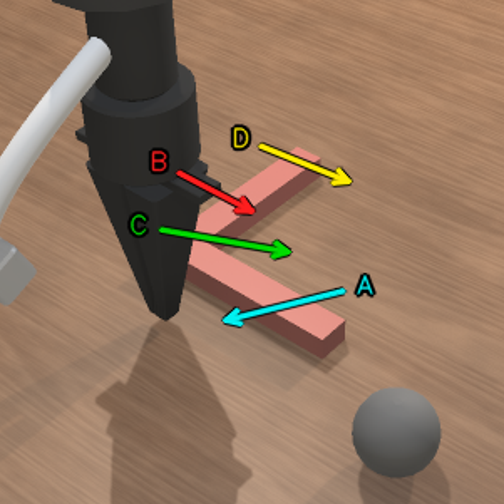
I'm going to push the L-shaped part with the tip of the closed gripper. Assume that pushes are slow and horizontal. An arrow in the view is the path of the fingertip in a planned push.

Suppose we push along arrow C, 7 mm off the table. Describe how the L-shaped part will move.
It slides along with almost no turn.
